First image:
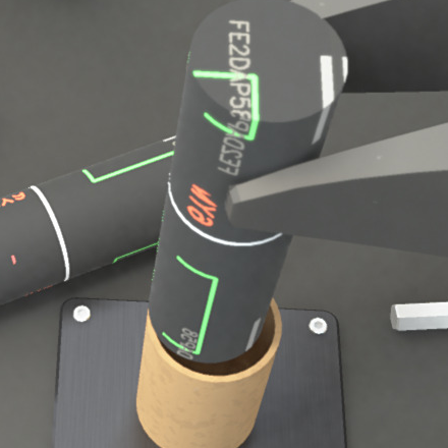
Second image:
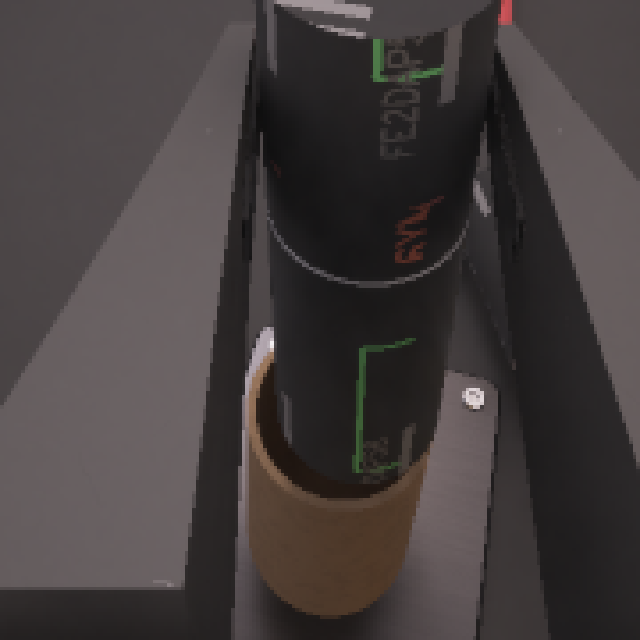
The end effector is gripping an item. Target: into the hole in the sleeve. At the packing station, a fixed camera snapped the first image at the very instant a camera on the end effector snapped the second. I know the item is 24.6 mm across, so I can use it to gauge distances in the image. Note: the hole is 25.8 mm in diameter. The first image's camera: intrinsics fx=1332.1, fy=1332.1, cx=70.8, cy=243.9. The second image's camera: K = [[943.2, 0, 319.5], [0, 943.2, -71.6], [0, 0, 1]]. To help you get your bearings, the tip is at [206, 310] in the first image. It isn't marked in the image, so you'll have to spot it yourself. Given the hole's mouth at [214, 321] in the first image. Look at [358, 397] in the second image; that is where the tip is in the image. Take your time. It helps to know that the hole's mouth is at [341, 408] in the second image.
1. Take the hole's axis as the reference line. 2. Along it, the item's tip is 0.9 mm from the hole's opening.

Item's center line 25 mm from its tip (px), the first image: [220, 251]
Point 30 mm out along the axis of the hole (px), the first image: [231, 245]
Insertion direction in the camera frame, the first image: [-0.02, 0.54, 0.84]
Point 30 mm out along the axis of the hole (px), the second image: [354, 294]
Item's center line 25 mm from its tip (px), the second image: [362, 304]
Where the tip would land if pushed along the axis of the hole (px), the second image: [357, 400]
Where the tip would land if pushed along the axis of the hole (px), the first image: [205, 312]
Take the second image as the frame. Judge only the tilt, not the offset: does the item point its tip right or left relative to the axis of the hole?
Right
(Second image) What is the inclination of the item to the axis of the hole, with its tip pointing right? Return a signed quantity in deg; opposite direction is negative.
+2
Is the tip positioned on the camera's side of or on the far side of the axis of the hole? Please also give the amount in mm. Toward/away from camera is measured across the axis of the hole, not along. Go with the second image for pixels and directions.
1.6 mm to the far side
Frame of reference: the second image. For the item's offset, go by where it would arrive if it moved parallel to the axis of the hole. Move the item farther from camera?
No
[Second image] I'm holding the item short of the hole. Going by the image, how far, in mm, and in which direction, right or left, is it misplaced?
2.3 mm, right
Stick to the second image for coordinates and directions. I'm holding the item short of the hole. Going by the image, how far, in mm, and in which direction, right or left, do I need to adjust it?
2.3 mm, left
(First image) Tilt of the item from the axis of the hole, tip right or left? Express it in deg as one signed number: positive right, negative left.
-1
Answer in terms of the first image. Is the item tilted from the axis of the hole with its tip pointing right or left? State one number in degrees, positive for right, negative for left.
-1
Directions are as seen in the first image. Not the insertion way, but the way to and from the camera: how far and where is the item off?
1.8 mm too far from the camera
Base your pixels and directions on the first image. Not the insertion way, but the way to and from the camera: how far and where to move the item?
1.8 mm closer to the camera
